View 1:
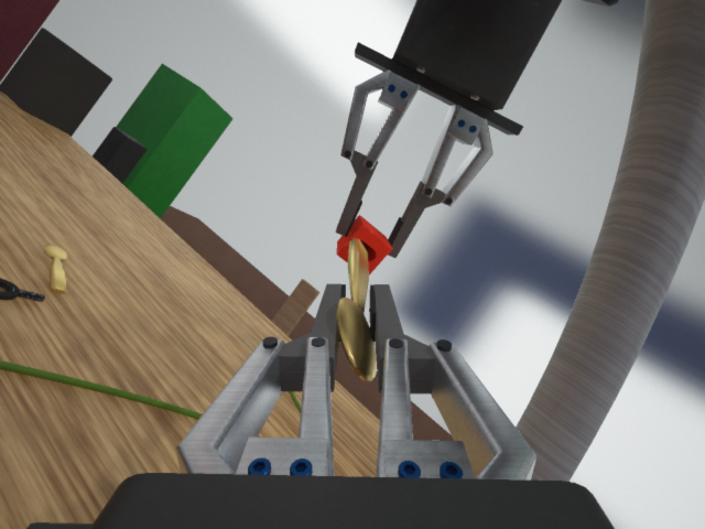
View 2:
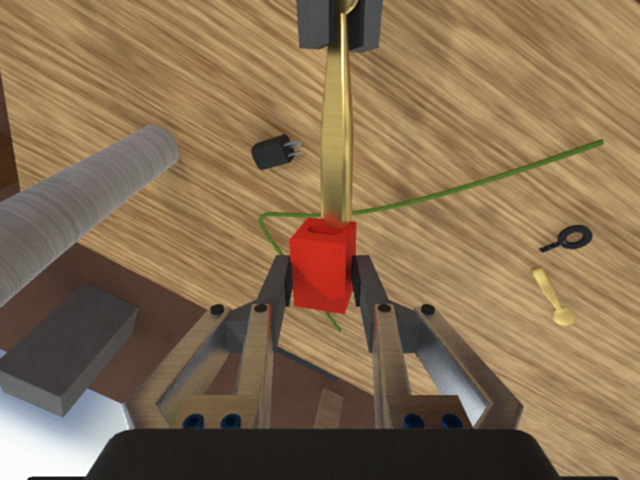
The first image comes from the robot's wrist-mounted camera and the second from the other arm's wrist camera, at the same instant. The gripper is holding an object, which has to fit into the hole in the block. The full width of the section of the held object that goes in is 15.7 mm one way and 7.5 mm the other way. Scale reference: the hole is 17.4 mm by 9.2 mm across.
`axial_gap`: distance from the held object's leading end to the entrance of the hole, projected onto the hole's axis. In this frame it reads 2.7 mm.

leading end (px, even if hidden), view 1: (358,247)
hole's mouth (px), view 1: (364,251)
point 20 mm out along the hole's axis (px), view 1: (366,259)
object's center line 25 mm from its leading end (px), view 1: (358,260)
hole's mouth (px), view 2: (325,229)
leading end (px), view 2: (335,225)
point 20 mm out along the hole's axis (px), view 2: (324,189)
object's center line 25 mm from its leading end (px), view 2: (336,172)
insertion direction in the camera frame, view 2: [0.02, 0.90, 0.43]
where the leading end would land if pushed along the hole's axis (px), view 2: (335,230)
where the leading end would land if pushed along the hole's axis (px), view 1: (358,246)
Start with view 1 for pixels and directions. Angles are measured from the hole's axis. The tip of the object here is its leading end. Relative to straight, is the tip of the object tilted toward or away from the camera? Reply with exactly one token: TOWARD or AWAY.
TOWARD
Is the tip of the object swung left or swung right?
It's swung right.
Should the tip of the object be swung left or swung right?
It should be swung left.
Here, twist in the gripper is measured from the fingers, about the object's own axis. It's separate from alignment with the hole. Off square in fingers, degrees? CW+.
-31.4°
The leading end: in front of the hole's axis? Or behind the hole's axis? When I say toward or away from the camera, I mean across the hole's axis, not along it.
in front
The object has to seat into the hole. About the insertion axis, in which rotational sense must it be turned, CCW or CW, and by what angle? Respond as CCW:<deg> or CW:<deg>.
CCW:19.4
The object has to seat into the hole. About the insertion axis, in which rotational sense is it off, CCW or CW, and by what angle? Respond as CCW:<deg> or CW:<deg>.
CW:19.4
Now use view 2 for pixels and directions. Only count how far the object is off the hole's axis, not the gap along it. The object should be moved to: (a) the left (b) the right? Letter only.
a
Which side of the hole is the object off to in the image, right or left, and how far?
Right, 5.1 mm
